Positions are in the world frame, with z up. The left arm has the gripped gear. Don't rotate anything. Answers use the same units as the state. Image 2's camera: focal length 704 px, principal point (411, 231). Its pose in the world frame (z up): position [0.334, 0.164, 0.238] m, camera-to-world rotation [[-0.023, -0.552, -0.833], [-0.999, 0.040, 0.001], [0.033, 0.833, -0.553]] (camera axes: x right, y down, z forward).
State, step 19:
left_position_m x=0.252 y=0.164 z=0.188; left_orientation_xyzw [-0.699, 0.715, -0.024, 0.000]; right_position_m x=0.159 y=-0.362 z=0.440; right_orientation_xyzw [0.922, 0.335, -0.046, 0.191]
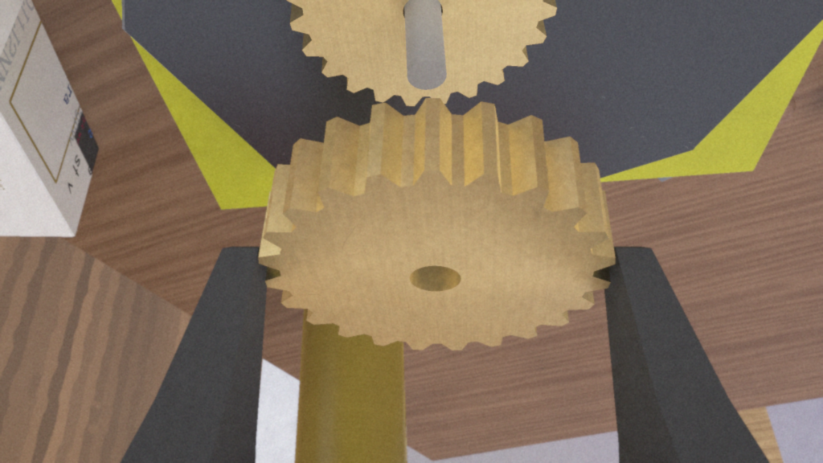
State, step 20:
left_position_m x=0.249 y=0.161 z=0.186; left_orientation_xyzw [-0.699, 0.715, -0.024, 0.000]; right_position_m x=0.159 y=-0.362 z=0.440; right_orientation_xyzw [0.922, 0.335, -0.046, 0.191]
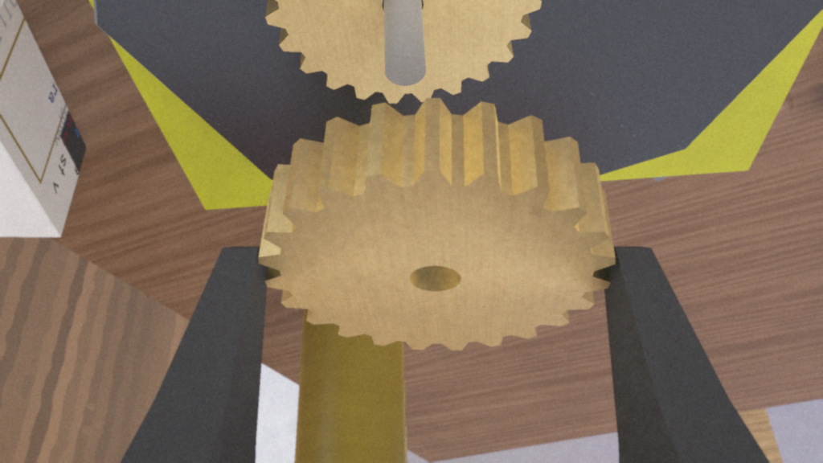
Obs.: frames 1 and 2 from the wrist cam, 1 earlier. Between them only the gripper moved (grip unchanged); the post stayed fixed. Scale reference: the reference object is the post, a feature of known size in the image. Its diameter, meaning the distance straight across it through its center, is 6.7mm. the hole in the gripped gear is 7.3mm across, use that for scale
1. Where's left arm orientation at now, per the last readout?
[-0.699, 0.715, -0.024, 0.000]
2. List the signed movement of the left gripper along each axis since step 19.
x=-0.003 y=-0.003 z=-0.002
